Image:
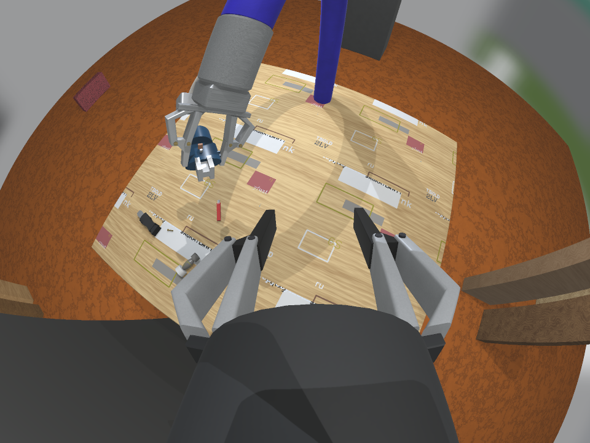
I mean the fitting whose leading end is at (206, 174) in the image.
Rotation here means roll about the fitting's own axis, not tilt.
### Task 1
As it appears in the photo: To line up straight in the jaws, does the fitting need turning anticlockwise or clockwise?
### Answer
Clockwise
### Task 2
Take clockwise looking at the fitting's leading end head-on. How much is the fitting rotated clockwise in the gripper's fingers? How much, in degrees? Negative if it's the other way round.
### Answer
-19
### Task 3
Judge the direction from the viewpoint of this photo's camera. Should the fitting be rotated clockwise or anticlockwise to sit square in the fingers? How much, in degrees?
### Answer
Clockwise, 19°
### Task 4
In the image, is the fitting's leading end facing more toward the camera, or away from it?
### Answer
Toward
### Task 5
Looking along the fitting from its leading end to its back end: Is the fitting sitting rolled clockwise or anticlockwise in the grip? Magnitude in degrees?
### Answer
Anticlockwise, 19°
